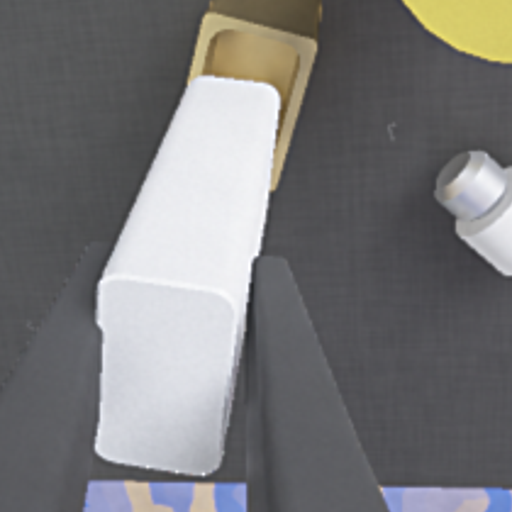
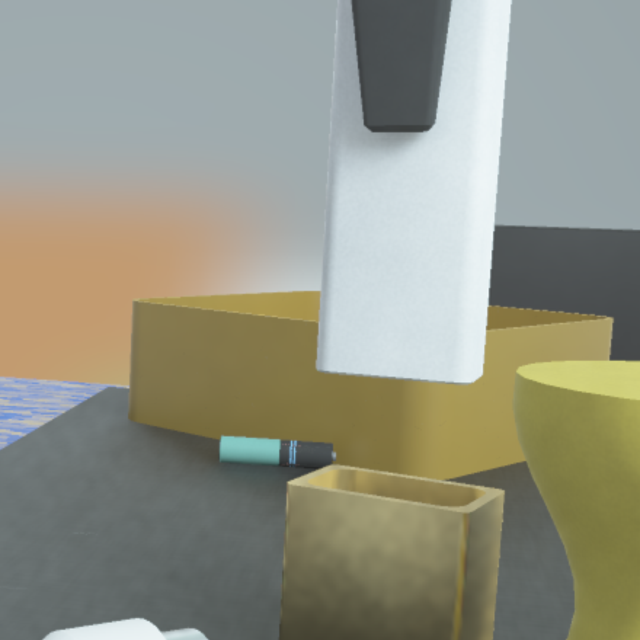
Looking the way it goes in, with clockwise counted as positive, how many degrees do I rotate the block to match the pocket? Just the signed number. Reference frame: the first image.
+8
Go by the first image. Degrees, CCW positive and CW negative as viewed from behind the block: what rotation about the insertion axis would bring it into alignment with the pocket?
-8°
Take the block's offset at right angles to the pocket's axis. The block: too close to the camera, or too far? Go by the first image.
Too far
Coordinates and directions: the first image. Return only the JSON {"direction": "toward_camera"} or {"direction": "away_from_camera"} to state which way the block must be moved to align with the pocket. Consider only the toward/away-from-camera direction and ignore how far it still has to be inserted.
{"direction": "toward_camera"}
